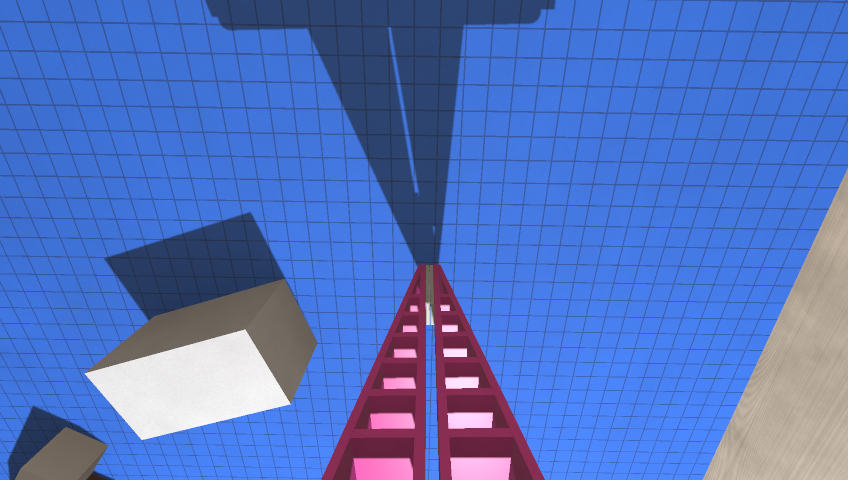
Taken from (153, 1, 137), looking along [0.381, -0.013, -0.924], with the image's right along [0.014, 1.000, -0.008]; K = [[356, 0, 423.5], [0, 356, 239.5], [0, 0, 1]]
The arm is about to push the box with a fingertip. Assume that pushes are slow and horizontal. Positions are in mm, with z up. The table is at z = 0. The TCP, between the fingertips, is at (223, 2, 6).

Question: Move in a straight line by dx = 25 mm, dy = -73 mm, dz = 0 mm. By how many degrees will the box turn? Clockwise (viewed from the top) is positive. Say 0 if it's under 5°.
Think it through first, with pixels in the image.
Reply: The push goes from (429, 274) to (266, 326).
In the image, it goes mostly left.
The center of mass is at (216, 356). Projected to the push's height, it's at (230, 337).
The push's line passes through the center of mass.
Pushing left, through the center of mass, slides it with almost no turn.
Answer: 0

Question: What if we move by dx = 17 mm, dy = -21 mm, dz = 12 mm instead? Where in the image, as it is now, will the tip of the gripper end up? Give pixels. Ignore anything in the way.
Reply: (377, 326)

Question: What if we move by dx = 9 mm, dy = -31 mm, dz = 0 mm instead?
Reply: (357, 294)

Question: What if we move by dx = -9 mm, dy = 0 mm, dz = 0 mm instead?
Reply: (429, 253)
